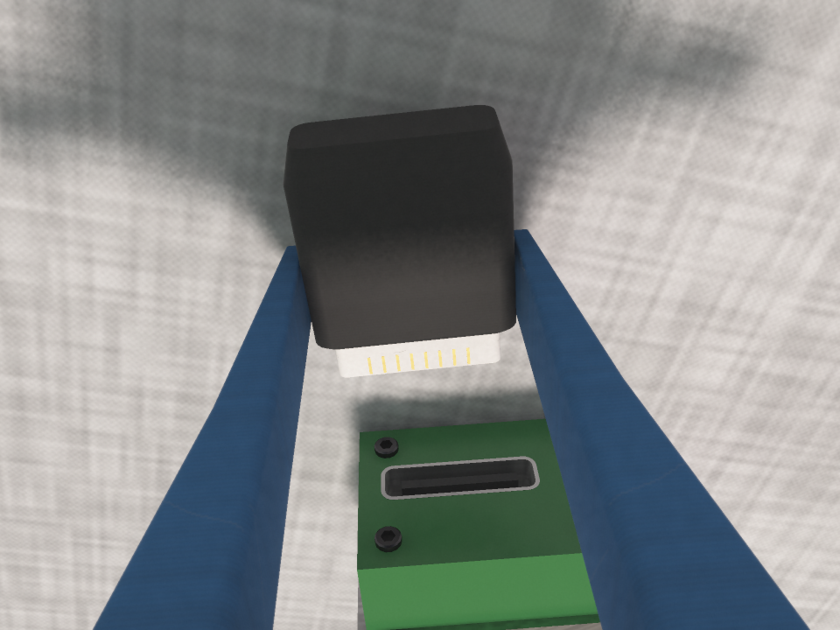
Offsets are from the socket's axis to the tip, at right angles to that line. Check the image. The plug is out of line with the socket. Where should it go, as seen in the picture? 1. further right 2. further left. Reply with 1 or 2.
1

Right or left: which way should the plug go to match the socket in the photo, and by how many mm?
Right, 6.1 mm

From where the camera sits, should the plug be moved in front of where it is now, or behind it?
in front

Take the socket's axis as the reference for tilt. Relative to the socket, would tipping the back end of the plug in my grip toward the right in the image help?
Yes

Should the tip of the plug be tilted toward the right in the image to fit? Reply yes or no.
no

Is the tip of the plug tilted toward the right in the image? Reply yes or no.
yes
